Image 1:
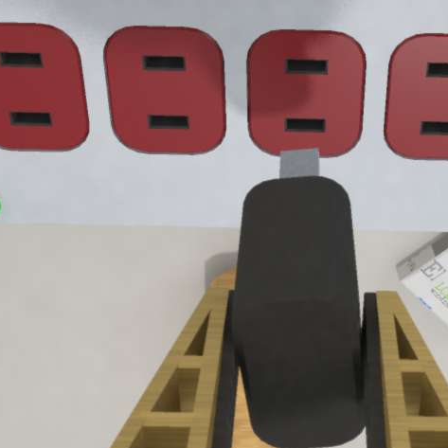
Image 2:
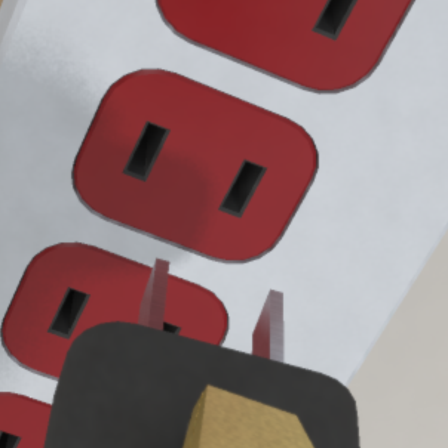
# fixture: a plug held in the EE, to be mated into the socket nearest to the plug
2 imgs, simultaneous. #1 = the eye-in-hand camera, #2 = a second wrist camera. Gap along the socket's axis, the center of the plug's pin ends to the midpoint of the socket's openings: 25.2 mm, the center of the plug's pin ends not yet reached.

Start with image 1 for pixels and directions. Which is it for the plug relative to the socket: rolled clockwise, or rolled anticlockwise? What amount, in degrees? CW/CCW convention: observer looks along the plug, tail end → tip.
Anticlockwise, 7 deg

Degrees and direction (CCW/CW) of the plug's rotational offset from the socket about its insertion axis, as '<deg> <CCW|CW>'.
7 CCW

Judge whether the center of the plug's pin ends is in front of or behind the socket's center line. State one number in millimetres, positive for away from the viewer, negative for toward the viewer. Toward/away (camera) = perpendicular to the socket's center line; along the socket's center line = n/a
3

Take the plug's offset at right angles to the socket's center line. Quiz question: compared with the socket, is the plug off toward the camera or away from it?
Away from it

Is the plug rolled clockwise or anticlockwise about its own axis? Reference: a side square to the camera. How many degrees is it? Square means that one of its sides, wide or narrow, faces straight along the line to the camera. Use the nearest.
Anticlockwise, 6 deg

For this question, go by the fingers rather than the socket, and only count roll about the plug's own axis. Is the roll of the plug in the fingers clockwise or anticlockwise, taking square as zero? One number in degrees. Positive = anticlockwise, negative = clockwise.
7

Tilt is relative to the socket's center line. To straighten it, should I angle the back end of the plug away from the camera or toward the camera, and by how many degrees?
Away from the camera, 2 degrees

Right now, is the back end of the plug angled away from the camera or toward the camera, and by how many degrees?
Toward the camera, 2 degrees
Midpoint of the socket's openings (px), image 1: [305, 96]
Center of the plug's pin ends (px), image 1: [303, 184]
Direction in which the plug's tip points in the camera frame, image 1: [-0.02, -0.56, 0.83]
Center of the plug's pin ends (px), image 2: [211, 296]
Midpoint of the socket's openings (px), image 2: [194, 170]
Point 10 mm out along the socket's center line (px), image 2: [192, 214]
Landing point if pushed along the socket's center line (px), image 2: [214, 178]
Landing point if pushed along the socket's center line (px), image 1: [305, 108]

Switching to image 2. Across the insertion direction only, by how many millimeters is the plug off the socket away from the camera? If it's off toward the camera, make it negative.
+1 mm

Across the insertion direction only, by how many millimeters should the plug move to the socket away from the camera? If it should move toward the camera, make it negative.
-1 mm
